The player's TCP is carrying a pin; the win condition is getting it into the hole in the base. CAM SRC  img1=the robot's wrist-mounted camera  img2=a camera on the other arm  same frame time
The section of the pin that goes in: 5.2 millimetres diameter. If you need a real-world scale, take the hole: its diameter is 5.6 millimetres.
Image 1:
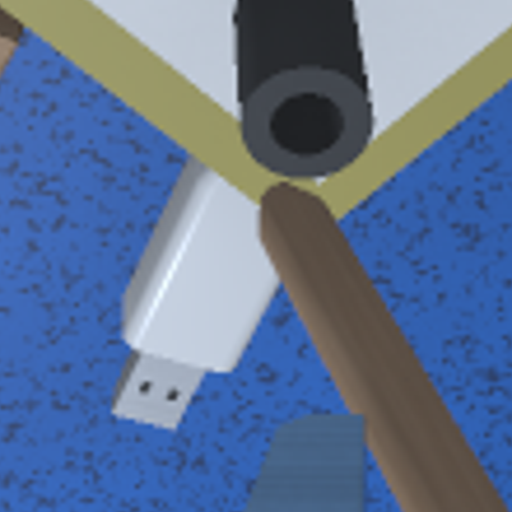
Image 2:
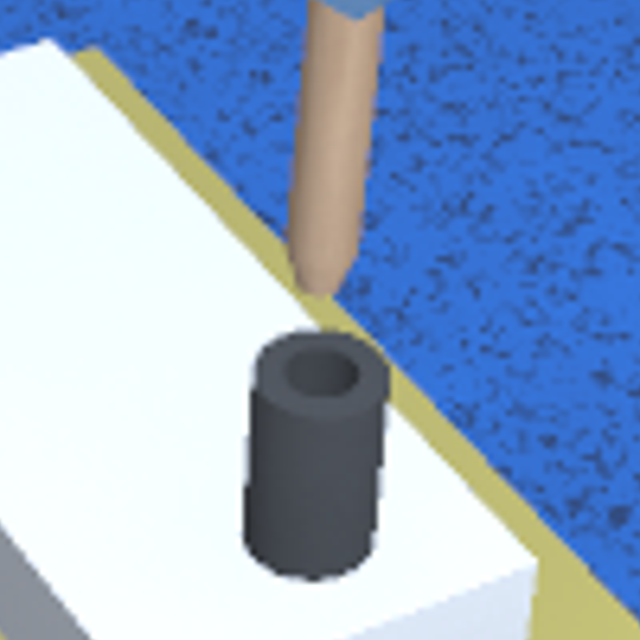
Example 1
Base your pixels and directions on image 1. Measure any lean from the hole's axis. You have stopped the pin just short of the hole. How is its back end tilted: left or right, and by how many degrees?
Right, 15°

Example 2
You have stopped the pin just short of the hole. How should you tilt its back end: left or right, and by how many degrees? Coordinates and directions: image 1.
Left, 15°

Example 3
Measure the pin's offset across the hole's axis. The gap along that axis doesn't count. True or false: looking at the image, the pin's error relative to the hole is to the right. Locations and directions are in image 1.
False

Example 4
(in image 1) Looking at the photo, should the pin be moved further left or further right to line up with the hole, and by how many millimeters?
Further right, 2.5 mm
